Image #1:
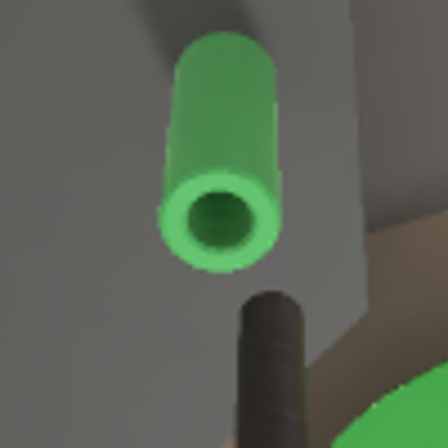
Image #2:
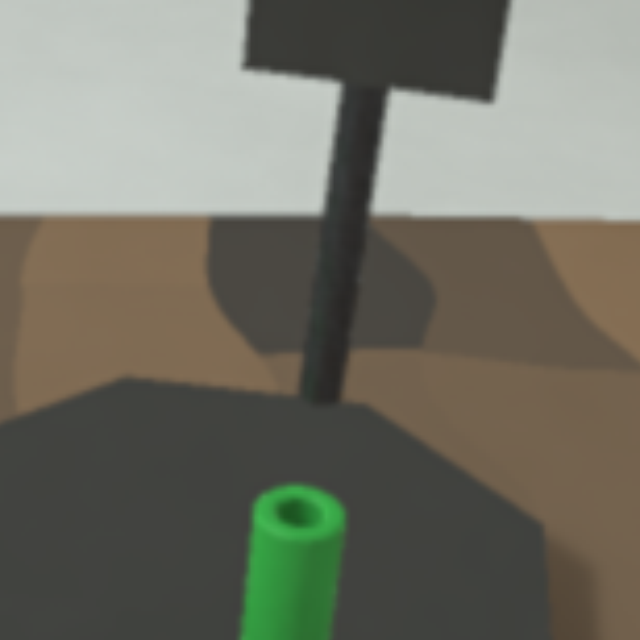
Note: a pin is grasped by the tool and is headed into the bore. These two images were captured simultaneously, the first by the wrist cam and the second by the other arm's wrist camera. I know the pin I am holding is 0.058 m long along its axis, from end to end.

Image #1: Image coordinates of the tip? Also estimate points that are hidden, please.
[271, 316]
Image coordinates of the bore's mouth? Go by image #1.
[219, 221]
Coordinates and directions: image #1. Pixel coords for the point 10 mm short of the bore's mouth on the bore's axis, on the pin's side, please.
[217, 279]
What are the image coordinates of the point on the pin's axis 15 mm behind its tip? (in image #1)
[271, 424]
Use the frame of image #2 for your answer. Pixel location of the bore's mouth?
[300, 510]
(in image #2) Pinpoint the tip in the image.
[319, 395]
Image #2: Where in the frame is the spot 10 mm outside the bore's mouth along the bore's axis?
[310, 431]
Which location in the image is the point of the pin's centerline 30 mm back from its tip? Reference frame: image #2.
[360, 118]
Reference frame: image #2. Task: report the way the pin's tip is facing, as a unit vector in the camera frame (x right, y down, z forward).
[-0.13, 0.79, 0.60]
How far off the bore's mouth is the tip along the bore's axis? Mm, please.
17.0 mm
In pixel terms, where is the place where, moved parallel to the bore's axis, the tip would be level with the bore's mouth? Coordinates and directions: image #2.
[303, 533]
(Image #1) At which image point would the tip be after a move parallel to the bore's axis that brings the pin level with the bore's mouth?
[269, 213]
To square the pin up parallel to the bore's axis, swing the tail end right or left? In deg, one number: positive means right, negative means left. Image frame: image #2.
-1.1
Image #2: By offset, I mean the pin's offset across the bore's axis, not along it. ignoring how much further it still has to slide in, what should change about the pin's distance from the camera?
make it farther
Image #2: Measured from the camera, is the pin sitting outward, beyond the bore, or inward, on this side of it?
Inward
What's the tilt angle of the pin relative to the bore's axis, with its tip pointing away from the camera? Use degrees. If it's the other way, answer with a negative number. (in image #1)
1.1
